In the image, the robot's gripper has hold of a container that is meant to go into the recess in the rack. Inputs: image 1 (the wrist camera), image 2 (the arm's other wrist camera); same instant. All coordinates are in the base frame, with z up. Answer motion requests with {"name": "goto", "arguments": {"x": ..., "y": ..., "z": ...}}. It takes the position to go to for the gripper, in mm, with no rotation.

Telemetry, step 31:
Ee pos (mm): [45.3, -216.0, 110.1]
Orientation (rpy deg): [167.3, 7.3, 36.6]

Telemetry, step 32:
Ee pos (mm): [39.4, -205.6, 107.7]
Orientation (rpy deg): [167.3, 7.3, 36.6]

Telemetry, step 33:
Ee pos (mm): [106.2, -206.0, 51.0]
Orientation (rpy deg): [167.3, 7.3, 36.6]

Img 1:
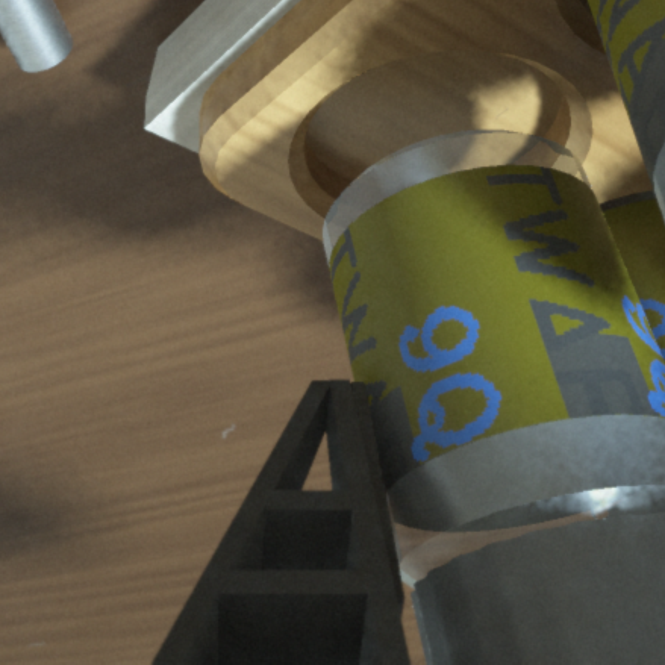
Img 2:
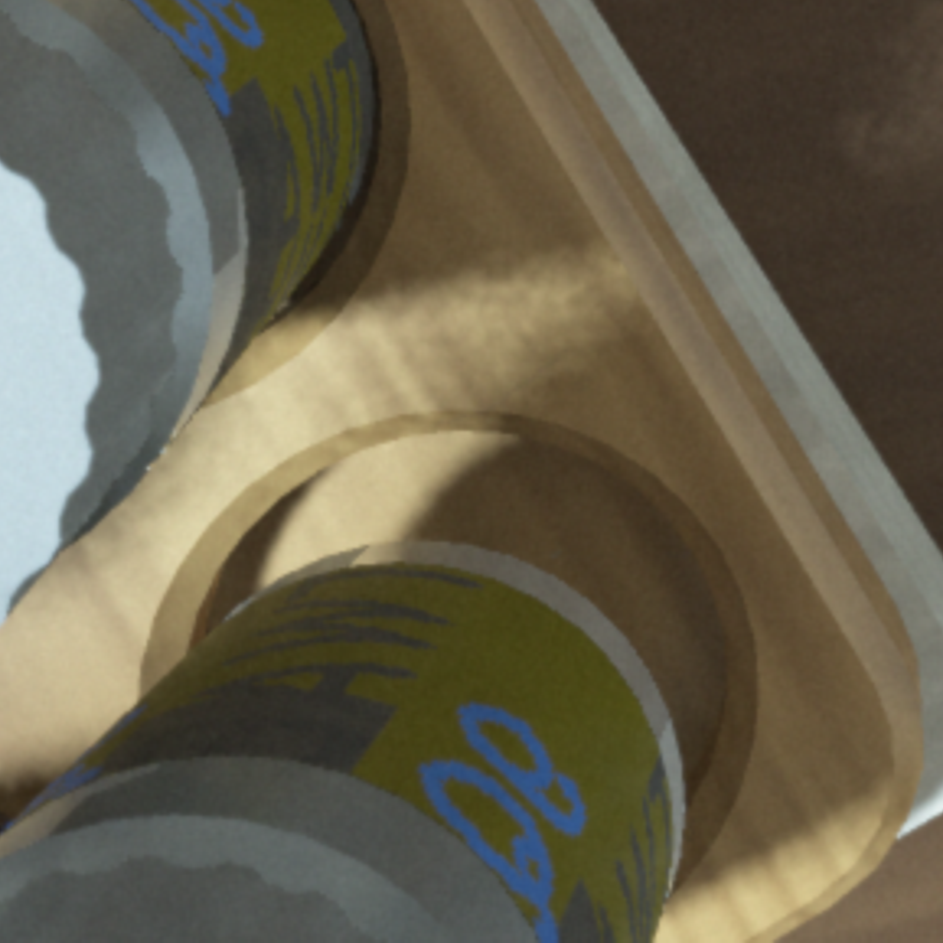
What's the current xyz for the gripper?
[106.2, -206.0, 51.0]
